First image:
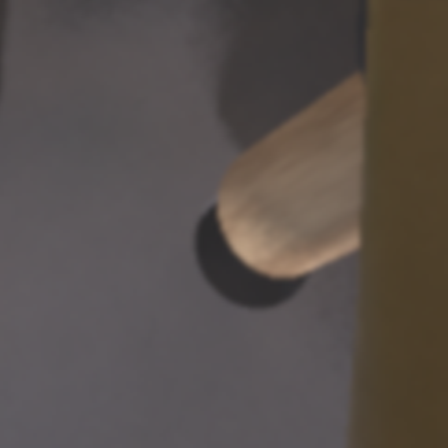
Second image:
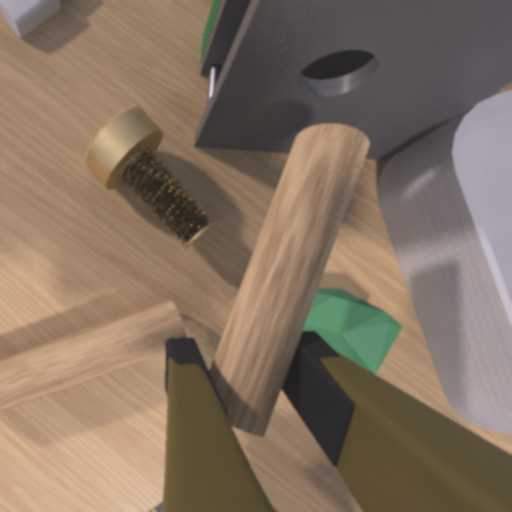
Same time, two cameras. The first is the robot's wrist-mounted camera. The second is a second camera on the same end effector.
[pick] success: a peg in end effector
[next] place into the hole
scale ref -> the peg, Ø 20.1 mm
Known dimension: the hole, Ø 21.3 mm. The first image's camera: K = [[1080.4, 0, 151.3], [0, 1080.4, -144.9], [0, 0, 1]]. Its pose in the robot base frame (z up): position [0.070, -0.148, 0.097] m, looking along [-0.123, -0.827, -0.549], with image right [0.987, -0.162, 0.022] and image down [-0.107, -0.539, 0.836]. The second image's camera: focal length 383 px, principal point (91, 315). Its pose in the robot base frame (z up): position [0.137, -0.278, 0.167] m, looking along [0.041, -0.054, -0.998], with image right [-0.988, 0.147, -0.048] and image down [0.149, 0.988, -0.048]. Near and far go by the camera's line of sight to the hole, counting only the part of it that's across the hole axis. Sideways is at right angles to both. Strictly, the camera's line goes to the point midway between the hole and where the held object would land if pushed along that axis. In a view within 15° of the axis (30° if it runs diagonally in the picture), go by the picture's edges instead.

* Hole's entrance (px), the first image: (254, 244)
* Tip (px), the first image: (275, 210)
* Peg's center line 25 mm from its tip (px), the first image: (353, 165)
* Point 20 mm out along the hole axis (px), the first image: (274, 213)
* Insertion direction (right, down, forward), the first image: [-0.08, 0.55, 0.83]
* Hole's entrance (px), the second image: (335, 75)
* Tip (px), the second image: (330, 144)
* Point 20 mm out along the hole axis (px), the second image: (330, 139)
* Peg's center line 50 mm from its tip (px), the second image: (273, 297)
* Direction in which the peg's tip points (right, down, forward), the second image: [0.36, -0.93, 0.04]
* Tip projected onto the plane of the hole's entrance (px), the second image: (335, 75)
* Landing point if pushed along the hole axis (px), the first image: (254, 244)
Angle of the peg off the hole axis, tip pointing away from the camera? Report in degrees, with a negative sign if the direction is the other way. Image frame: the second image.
8
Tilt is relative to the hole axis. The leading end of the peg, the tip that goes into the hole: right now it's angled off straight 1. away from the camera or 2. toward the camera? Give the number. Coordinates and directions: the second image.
1
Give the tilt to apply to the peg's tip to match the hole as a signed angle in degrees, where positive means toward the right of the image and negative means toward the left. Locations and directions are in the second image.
-13°
